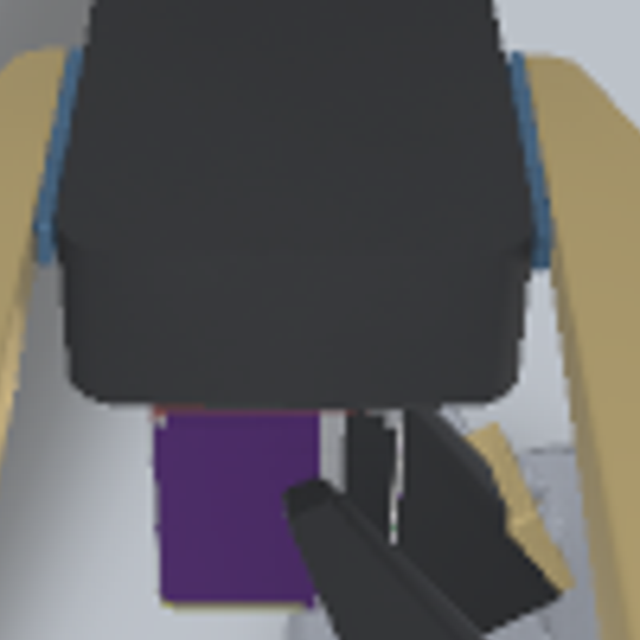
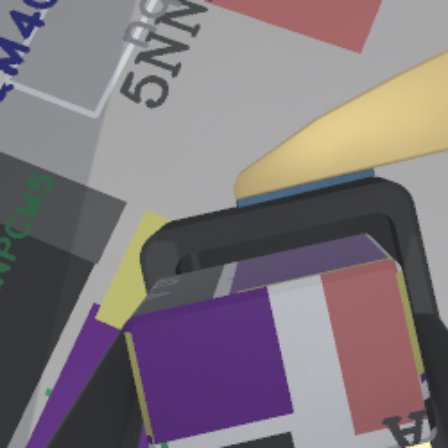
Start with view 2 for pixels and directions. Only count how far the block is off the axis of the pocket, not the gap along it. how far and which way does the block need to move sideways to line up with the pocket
3 mm right
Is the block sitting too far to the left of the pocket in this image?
Yes
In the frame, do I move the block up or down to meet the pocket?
up
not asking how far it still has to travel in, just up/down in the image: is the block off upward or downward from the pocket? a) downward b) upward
a
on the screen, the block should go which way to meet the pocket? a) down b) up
b
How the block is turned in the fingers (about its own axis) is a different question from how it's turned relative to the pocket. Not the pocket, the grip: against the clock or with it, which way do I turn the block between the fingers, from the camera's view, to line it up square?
with
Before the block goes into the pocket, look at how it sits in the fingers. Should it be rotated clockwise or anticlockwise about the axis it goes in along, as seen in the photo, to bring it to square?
It should be rotated clockwise.
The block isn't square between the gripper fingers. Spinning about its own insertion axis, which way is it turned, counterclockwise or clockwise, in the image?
counterclockwise
